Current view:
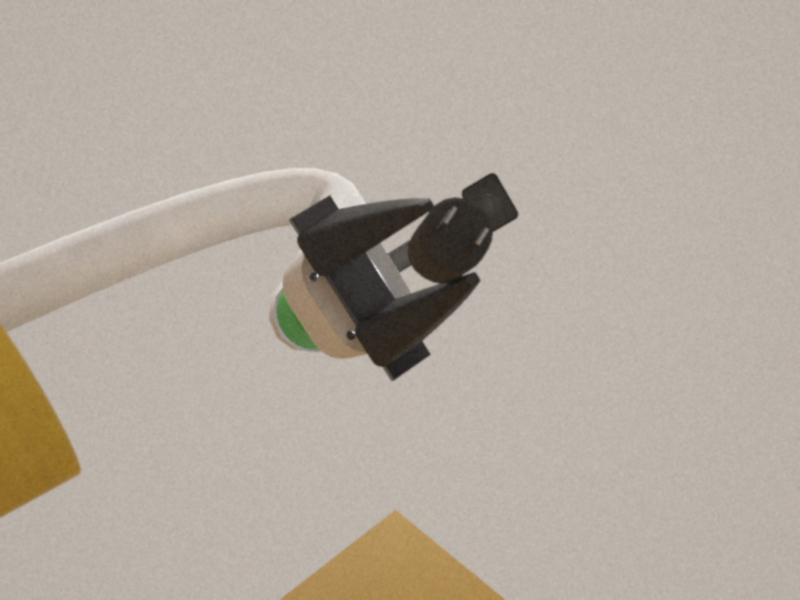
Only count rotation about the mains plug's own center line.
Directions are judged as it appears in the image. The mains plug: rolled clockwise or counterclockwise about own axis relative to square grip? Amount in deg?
Counterclockwise, 24 degrees
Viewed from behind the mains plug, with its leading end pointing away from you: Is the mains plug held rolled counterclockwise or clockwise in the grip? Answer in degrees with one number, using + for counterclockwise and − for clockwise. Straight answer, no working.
-24
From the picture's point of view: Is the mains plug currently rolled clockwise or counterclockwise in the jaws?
Counterclockwise
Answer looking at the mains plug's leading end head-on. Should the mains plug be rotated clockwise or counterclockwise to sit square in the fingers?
Clockwise
